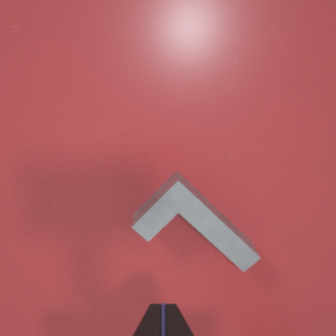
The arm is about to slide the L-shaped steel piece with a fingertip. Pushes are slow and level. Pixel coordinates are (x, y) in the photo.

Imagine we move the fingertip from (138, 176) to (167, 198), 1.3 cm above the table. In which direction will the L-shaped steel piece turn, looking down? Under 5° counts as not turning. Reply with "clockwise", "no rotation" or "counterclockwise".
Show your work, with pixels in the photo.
In the photo, it goes mostly right.
The center of mass is at (195, 218).
The push's line passes through the center of mass.
Pushing right, through the center of mass, slides it with almost no turn.
Answer: no rotation
